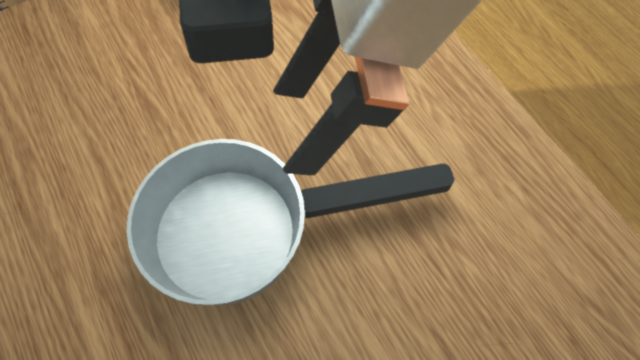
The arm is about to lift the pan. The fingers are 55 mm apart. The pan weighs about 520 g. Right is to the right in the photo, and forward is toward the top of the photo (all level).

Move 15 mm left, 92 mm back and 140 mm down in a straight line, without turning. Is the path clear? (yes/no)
no
